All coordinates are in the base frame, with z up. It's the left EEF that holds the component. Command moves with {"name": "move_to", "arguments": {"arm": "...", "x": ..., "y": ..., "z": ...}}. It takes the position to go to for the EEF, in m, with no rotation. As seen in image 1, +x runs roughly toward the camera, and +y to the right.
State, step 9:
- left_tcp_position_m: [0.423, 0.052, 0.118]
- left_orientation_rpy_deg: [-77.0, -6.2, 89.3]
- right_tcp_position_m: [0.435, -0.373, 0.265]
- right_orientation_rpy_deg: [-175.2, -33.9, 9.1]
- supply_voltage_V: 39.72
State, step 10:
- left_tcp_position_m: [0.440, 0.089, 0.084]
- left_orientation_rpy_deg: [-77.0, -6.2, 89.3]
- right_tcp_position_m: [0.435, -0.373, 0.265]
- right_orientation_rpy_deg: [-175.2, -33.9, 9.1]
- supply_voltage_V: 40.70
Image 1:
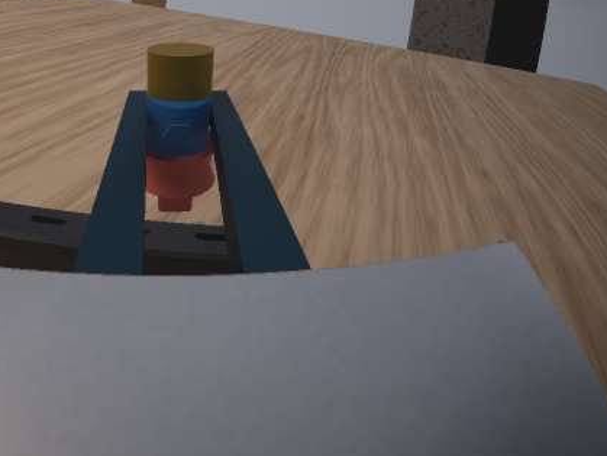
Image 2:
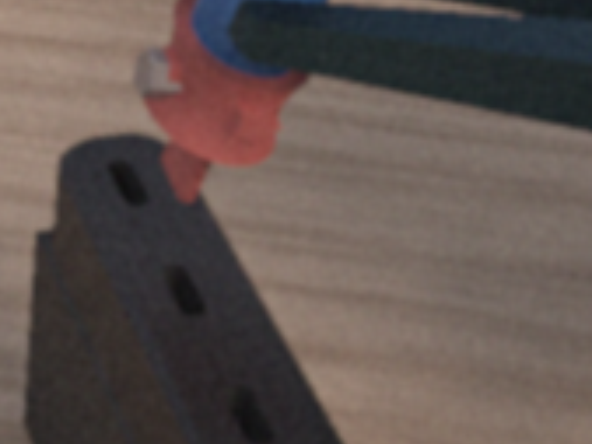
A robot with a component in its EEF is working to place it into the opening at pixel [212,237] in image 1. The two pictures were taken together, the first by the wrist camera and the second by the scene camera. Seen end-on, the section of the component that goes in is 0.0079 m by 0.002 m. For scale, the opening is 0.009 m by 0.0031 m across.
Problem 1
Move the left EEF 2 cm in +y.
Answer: {"name": "move_to", "arguments": {"arm": "left", "x": 0.440, "y": 0.109, "z": 0.084}}
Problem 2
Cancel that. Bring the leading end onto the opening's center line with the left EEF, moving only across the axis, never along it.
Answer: {"name": "move_to", "arguments": {"arm": "left", "x": 0.438, "y": 0.100, "z": 0.084}}
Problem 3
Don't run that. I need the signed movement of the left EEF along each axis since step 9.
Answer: [0.017, 0.037, -0.034]
